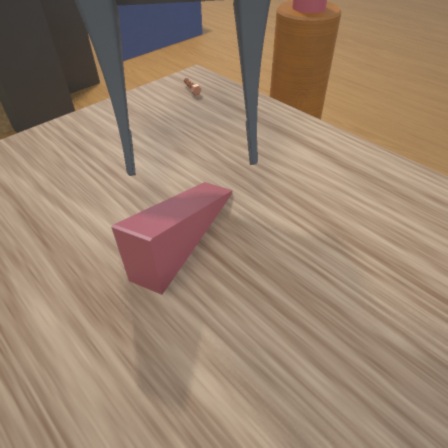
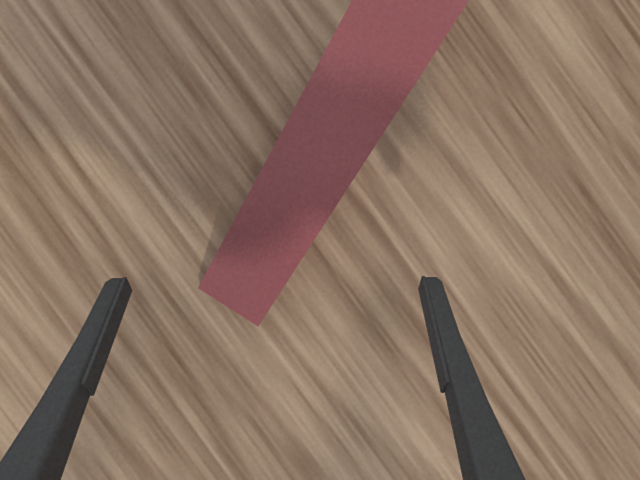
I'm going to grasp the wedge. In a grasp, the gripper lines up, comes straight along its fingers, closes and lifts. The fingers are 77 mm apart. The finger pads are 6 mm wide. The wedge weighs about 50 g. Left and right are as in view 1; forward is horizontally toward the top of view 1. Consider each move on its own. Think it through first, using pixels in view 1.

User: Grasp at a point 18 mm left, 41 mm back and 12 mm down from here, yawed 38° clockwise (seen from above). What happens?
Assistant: Open fingertips: (113, 204) and (215, 248)
Their height above the table: 16 mm
Way in: clear.
The fingers overlap it by 16 mm from their tips.
Width at the pads: 23 mm
Once gripped, the pads press on it head-on.
Weight: about 50 g
Center of mass: (172, 230)
The pads can hold that.
Answer: It's held firmly, and lifts cleanly.

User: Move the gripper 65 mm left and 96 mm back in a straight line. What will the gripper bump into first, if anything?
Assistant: Path of the gripper's tip: (193, 169) to (49, 291)
Height above the table: 28 mm to 28 mm
After 64 mm, a finger hits the wedge at (192, 214).
Answer: The wedge
